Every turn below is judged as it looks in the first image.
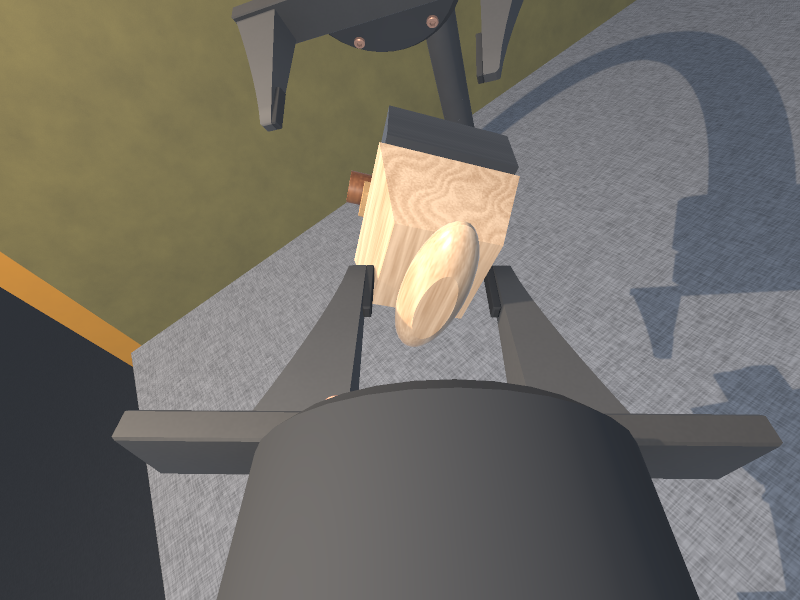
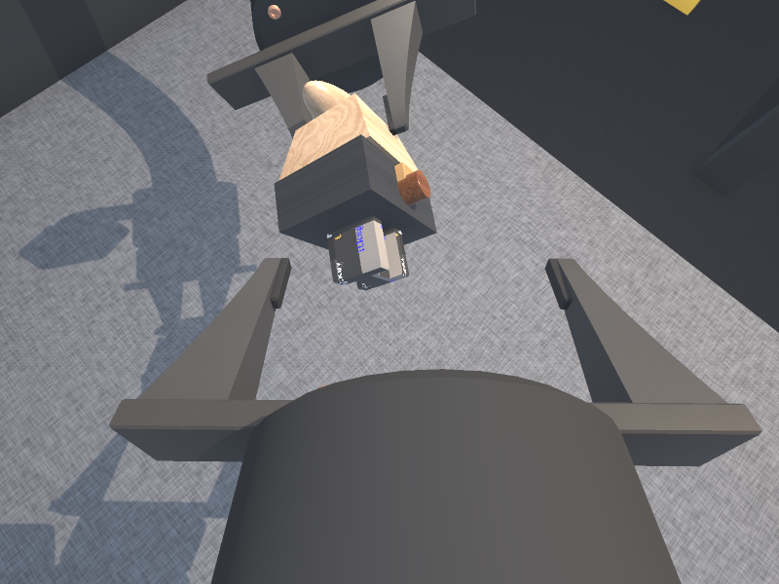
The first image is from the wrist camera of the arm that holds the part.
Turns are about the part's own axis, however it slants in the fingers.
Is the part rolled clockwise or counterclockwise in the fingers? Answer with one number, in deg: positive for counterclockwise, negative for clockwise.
-14
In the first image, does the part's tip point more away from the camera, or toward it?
away
